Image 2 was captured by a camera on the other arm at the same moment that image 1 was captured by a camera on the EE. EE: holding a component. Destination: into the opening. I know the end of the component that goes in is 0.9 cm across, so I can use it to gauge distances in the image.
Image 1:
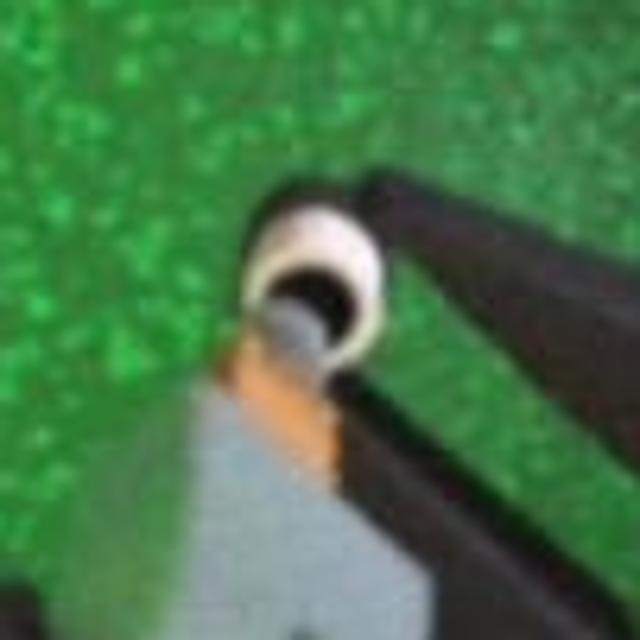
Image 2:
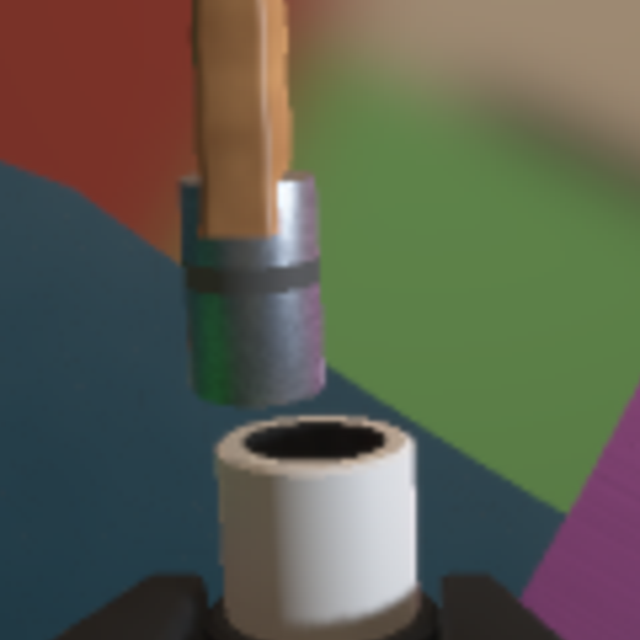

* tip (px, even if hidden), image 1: [275, 342]
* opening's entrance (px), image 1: [310, 310]
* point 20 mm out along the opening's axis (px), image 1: [302, 385]
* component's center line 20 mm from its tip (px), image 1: [266, 430]
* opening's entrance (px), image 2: [314, 440]
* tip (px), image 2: [258, 388]
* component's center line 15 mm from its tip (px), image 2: [246, 169]
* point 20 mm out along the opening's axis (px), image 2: [304, 146]
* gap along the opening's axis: 3.5 mm
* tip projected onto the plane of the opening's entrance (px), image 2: [260, 438]
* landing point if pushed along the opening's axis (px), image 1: [277, 329]
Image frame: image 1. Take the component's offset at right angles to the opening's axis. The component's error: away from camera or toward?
Away from the camera.
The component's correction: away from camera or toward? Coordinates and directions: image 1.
Toward the camera.
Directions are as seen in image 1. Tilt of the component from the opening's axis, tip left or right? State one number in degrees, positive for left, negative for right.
1.1
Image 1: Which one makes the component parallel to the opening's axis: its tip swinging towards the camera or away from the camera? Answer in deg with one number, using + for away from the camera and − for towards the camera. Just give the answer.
1.9
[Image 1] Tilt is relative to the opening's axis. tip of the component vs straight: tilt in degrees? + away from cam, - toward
-1.9°
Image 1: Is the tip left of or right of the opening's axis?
left
